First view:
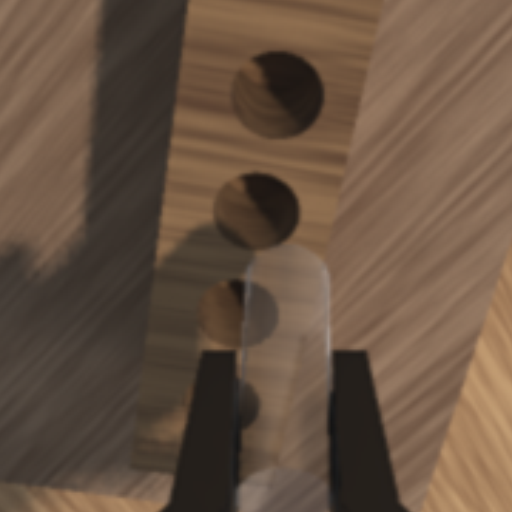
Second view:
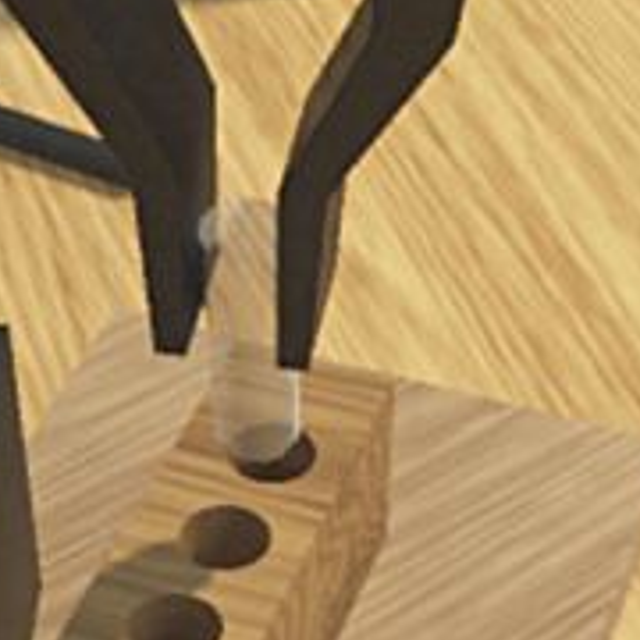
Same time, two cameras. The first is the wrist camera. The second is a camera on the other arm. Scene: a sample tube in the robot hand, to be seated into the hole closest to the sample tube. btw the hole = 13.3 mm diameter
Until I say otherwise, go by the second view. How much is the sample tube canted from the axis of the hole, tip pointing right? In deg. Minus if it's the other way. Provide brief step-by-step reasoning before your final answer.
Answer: Tip at (258, 432)
30 mm back along its center line: (247, 283)
If it were straight, that would be at (257, 258)
The difference has a component of 10.3 px left
At about 7.87 px/mm, that's 10.3 / 7.87 = 1.3 mm
Its tail end leans asin(1.3 / 30) = 2° that way, so its tip points right
So: 2
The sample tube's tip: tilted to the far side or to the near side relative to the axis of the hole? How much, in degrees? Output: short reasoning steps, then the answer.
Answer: If it were straight, the sample tube would be seen about 48° from end-on
It's seen about 39° from end-on
Its tail end leans 48 - 39 = 9° to the near side, so its tip points to the far side
So: 9 degrees to the far side
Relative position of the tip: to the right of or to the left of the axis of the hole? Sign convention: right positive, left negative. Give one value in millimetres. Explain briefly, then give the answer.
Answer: Tip at (258, 432), hole at (225, 537)
Gap along the axis ≈ 19.8 mm
Pushed straight in, it lands at (259, 534)
Its miss has a component of 34.0 px right
Scale that way ≈ 7.05 px/mm
Offset = 34.0 / 7.05 = 4.8 mm
So: 4.8
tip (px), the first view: (287, 273)
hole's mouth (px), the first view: (256, 212)
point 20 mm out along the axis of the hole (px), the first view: (253, 282)
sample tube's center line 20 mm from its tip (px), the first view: (285, 377)
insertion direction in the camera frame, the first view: [0.00, -0.63, 0.78]
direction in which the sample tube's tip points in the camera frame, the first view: [0.01, -0.74, 0.67]
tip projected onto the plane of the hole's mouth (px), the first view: (287, 204)
